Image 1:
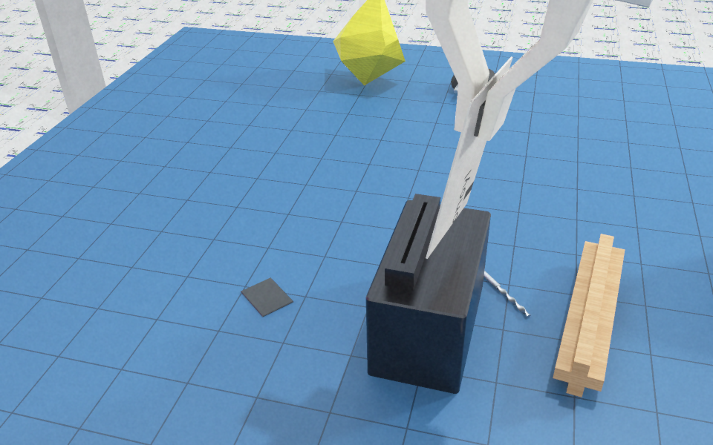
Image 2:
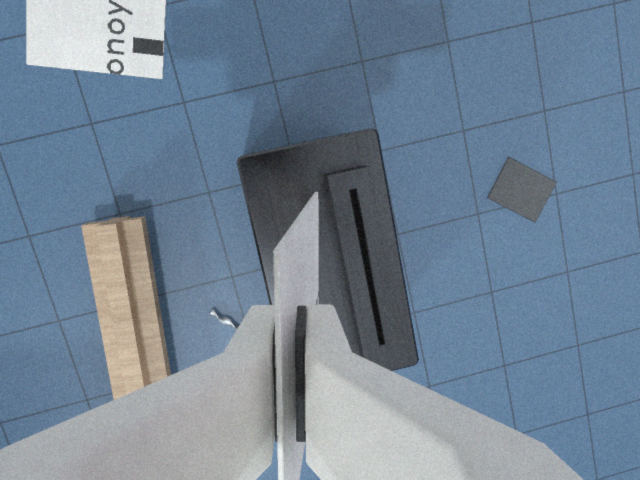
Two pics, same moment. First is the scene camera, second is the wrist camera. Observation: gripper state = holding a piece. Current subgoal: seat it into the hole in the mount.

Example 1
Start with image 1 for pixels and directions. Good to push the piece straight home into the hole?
Not yet. Tilt the piece's rear end 10° left and 3° farther from the camera, pivoting on its leading end. Twist it 11° counterclockwise, as seen from its rear end. Move the piece 1.68 cm left and 0.68 cm farther from the camera. Then push it straight in.
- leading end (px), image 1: (447, 229)
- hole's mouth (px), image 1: (414, 230)
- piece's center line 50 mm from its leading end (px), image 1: (471, 147)
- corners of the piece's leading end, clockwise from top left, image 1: (464, 203), (466, 204), (428, 257), (426, 256)
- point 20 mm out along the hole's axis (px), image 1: (415, 198)
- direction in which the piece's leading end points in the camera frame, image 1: [-0.14, 0.76, 0.64]
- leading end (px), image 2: (317, 276)
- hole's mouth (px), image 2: (368, 270)
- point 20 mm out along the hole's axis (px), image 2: (382, 285)
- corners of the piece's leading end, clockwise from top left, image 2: (315, 196), (318, 196), (318, 351), (316, 351)
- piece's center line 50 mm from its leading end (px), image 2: (302, 334)
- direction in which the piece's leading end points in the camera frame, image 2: [0.06, -0.19, 0.98]
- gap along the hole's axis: 0.68 cm
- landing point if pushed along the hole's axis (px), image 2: (315, 271)
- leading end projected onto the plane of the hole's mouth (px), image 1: (446, 239)
